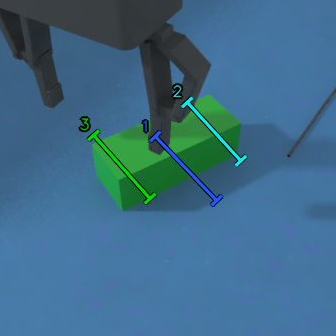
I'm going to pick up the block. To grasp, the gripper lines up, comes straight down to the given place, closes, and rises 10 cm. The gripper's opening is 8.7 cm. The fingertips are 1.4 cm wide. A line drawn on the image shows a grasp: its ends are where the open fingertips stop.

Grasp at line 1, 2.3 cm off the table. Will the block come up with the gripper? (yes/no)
no
